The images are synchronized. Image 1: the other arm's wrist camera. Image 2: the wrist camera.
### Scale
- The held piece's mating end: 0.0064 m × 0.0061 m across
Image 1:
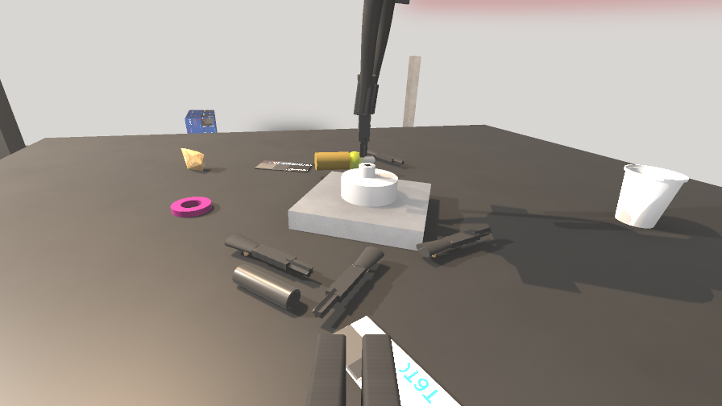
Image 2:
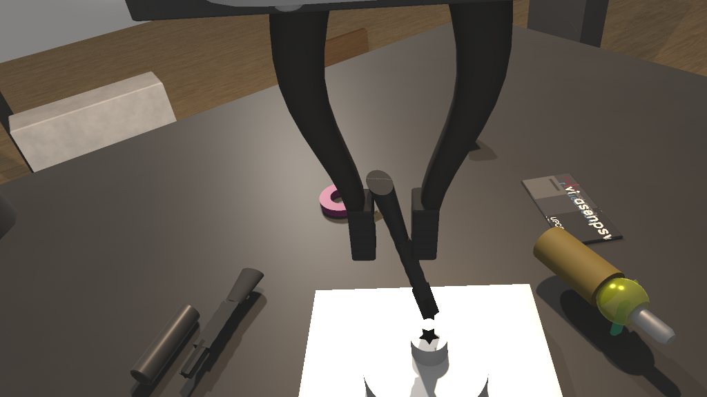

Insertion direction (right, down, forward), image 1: [-0.05, 0.91, 0.40]
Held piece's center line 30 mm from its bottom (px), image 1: (364, 120)
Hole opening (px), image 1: (367, 165)
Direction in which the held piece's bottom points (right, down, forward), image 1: [-0.04, 0.81, 0.59]
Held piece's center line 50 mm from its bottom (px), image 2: (391, 214)
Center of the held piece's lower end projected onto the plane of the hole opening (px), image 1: (362, 164)

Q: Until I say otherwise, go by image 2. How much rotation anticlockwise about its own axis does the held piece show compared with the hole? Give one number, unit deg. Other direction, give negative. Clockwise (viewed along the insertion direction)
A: +22

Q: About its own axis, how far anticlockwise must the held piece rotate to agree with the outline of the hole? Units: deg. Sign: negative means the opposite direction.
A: -22

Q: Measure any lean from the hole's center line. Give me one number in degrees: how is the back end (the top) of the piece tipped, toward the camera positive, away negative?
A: +3°
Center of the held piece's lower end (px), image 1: (362, 156)
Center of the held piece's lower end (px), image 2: (430, 314)
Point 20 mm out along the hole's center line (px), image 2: (427, 298)
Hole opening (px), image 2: (428, 335)
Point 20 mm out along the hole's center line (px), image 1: (368, 140)
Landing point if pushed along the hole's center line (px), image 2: (430, 325)

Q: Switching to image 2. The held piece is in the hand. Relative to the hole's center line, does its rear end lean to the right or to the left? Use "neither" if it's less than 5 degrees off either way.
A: Left
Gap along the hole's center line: 6.7 mm
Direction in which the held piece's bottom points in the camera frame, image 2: [0.33, 0.74, 0.59]

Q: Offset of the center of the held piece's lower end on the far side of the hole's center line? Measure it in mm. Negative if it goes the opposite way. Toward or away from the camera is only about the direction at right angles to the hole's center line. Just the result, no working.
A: +4.3
